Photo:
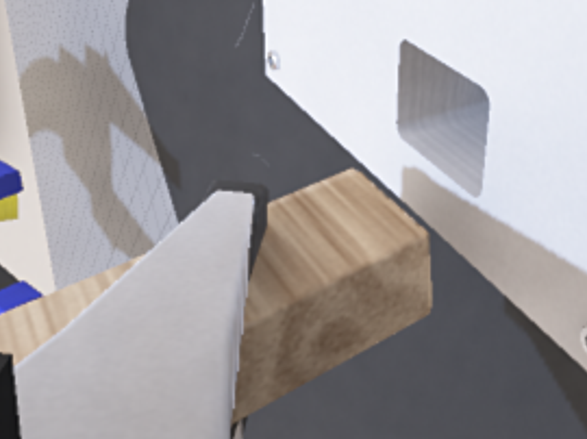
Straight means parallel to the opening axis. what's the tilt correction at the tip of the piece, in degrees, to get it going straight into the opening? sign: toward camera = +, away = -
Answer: -2.5°
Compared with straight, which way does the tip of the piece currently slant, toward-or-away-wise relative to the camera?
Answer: Toward the camera
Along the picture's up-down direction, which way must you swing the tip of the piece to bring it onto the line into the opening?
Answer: Downward
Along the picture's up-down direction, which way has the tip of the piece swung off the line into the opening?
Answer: Upward
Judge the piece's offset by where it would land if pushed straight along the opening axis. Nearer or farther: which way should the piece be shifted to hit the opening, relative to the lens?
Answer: Nearer
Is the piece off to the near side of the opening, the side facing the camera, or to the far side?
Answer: far
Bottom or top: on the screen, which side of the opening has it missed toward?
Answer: bottom
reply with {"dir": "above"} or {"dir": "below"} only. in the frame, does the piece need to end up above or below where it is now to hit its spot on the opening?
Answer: {"dir": "above"}
